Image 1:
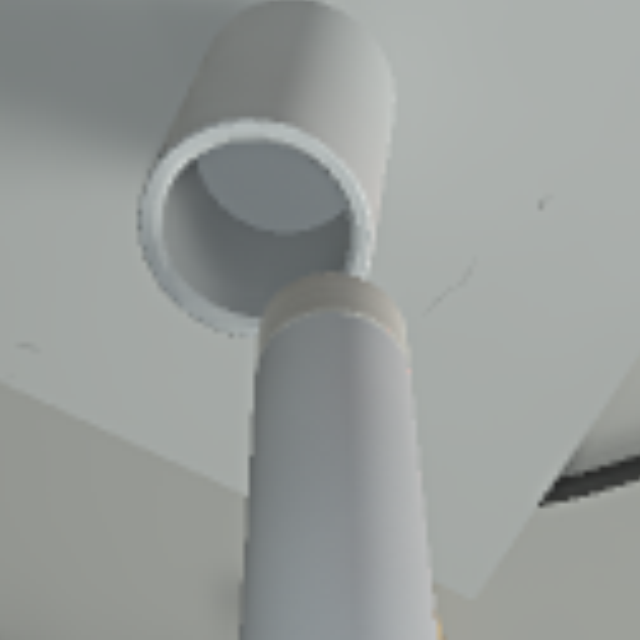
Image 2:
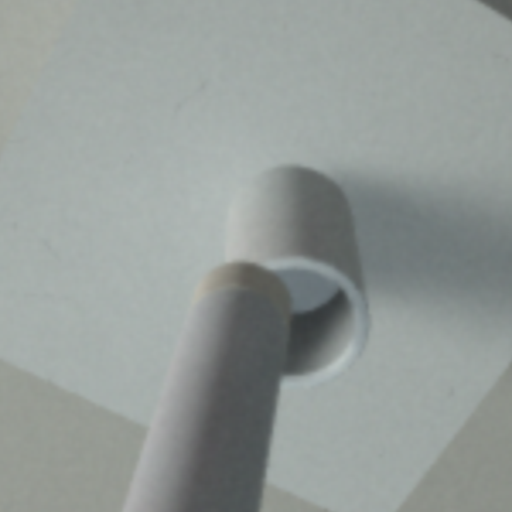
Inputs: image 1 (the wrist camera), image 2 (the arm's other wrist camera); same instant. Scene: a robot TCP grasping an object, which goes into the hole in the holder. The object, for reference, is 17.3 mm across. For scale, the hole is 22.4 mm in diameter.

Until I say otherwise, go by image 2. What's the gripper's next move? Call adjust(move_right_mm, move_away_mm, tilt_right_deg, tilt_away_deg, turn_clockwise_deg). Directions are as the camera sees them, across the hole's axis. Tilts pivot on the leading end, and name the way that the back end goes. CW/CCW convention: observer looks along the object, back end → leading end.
adjust(9.2, 9.0, 5, 0, 0)
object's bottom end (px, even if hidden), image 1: x=332, y=337
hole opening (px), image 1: x=255, y=234
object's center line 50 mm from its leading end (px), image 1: x=337, y=584
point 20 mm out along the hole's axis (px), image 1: x=232, y=309
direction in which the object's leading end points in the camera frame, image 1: [-0.09, -0.54, 0.84]
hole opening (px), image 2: x=295, y=325
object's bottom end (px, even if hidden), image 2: x=243, y=304
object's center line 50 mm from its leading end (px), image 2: x=202, y=468
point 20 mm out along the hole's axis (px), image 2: x=297, y=380
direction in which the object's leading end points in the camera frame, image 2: [0.09, -0.54, 0.84]
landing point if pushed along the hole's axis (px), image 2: x=244, y=281
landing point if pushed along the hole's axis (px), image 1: x=338, y=304
